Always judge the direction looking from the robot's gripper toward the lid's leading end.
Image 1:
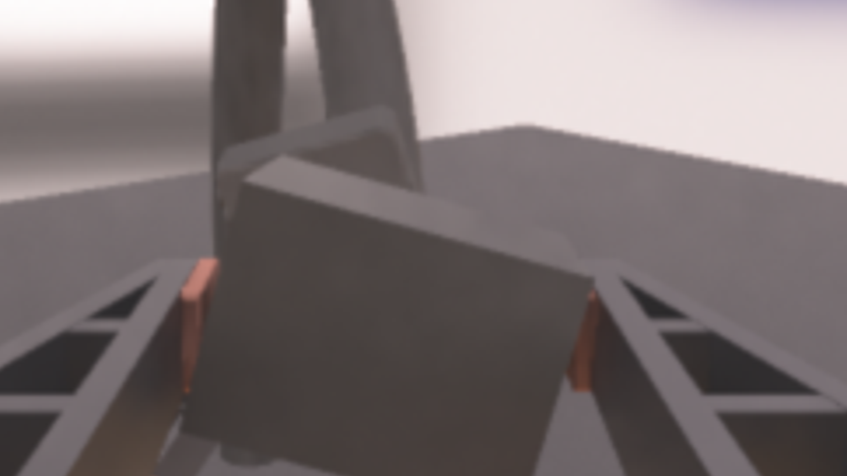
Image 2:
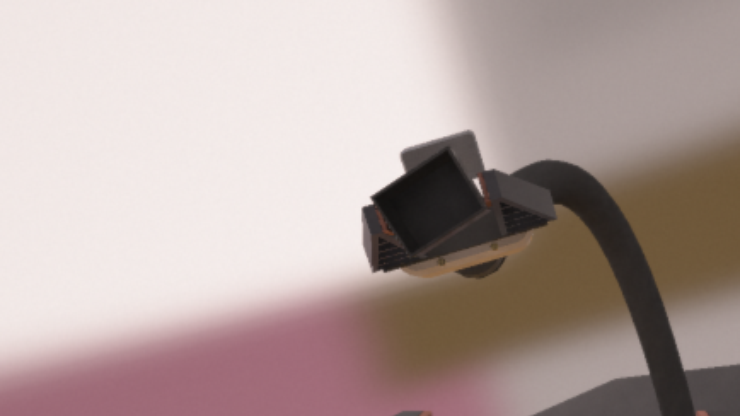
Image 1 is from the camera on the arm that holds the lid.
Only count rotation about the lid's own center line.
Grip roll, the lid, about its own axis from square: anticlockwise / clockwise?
Clockwise

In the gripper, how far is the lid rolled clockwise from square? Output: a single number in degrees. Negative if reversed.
15.4
